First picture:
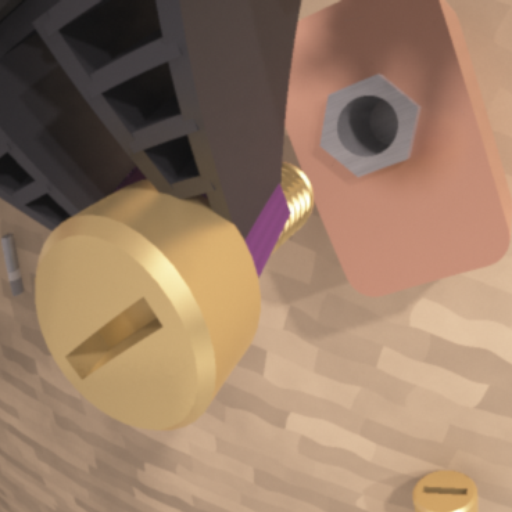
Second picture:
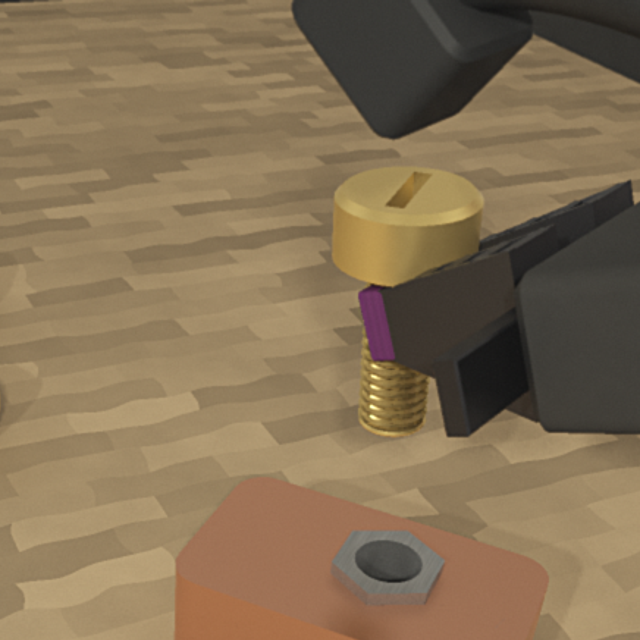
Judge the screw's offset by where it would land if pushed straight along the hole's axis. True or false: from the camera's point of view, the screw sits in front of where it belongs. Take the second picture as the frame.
False
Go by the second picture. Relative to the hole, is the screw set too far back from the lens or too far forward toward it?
Too far back from the lens, 18.3 mm.
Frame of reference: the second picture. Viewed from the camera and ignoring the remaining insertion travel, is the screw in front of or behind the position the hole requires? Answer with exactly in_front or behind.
behind
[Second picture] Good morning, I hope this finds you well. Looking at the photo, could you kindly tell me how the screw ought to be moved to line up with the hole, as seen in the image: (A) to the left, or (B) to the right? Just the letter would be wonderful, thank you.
B
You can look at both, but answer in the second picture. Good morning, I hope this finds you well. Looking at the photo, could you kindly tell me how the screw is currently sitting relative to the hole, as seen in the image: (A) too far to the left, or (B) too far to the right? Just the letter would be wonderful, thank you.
A
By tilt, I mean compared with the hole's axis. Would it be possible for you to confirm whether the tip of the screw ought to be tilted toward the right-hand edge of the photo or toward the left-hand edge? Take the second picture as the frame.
It ought to be tilted toward the left-hand edge.
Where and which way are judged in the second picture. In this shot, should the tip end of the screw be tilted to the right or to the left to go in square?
It should be tilted to the left.
